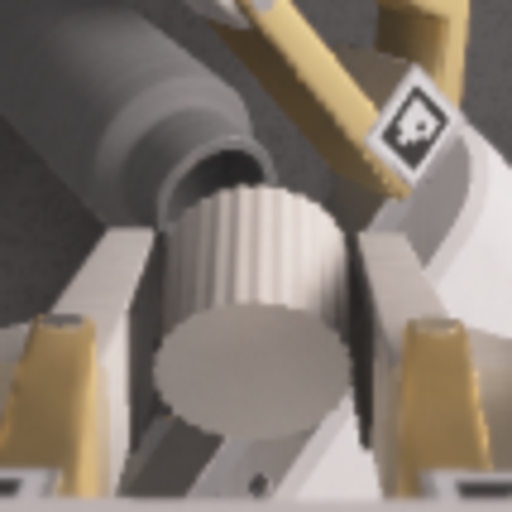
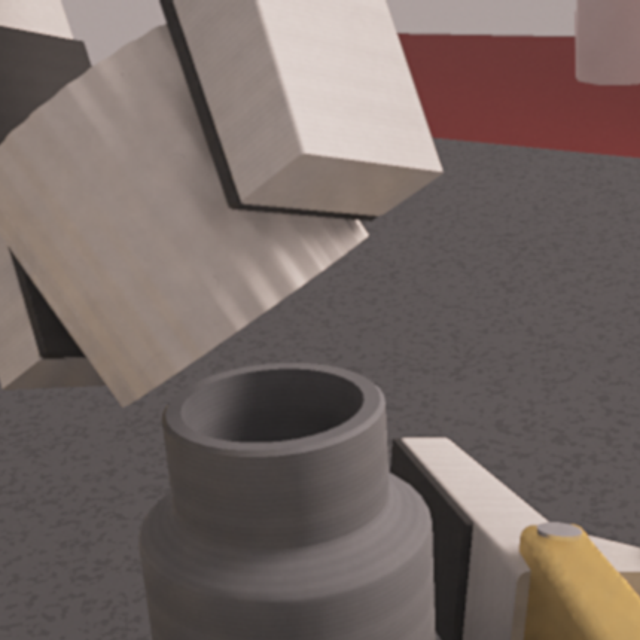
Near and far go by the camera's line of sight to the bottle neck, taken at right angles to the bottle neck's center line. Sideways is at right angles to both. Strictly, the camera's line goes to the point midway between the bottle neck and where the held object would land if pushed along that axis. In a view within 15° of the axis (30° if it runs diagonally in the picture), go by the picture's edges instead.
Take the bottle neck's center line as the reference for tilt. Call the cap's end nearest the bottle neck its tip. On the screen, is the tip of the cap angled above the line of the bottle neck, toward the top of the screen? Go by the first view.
Yes
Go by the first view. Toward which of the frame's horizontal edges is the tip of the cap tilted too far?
Toward the top edge
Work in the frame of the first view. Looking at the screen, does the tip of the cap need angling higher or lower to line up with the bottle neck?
Lower
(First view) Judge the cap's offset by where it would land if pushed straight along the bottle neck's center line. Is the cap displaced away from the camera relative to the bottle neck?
Yes
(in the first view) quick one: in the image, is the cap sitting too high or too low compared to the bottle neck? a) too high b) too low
b
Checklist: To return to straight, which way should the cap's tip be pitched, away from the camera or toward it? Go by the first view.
The tip should be pitched 18° toward the camera.
